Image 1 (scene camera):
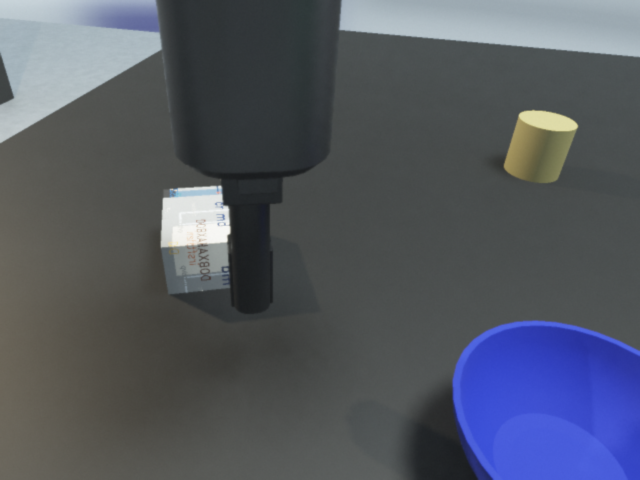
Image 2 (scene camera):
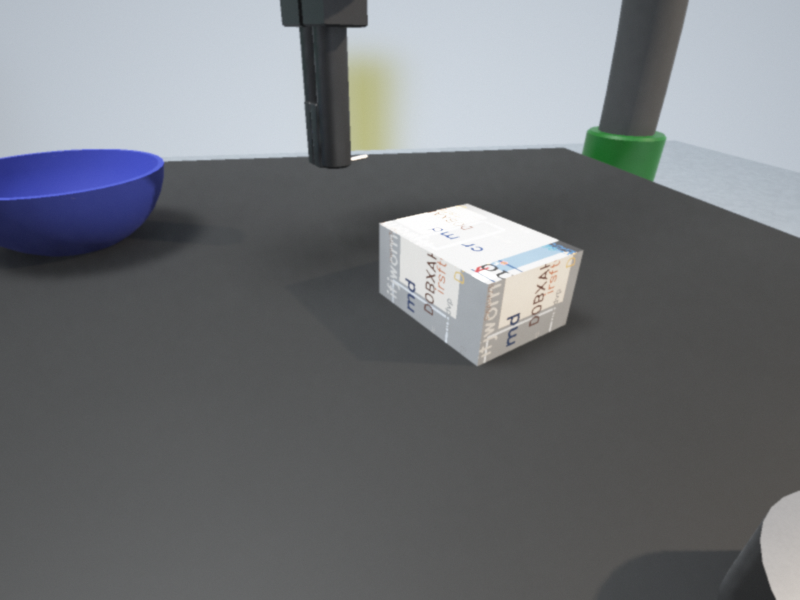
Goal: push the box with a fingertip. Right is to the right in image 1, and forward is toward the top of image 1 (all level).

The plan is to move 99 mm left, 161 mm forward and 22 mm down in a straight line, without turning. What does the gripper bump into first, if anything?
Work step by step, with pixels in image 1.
Path of the gripper's tip: (251, 295) to (149, 175)
Height above the table: 50 mm to 29 mm
After 115 mm, a finger hits the box at (164, 216).
Answer: The box
